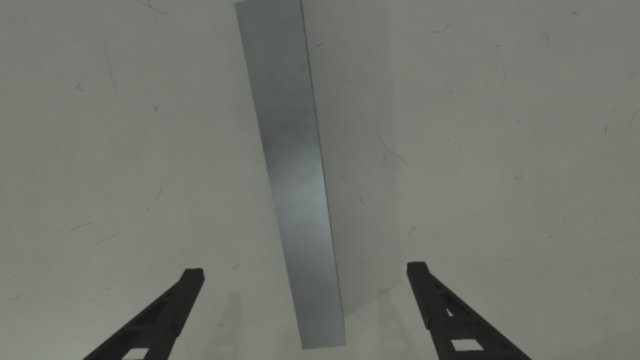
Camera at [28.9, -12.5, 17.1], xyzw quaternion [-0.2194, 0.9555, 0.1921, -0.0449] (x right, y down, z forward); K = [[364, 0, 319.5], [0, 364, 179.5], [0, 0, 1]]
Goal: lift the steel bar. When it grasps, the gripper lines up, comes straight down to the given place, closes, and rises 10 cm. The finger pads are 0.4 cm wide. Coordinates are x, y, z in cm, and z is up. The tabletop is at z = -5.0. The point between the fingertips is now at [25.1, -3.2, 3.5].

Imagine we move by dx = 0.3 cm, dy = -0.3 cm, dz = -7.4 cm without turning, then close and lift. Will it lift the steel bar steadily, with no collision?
Yes.

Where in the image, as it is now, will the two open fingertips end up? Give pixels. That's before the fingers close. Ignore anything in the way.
[235, 196] and [379, 191]

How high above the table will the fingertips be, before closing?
1.2 cm

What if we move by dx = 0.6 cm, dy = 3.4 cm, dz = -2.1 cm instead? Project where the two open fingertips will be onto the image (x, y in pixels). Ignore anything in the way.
[184, 292] and [354, 287]

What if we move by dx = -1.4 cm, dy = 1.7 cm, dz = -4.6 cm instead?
[240, 255] and [394, 250]

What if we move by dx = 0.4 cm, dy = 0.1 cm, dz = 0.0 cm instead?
[195, 272] and [398, 266]

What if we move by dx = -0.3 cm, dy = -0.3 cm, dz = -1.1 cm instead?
[218, 257] and [408, 251]

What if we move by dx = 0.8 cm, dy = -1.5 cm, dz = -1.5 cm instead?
[207, 224] and [400, 218]

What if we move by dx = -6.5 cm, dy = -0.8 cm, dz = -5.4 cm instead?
[335, 247] and [485, 242]

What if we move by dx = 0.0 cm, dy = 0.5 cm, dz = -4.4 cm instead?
[223, 232] and [384, 227]

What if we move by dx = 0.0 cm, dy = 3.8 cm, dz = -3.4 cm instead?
[200, 286] and [358, 281]
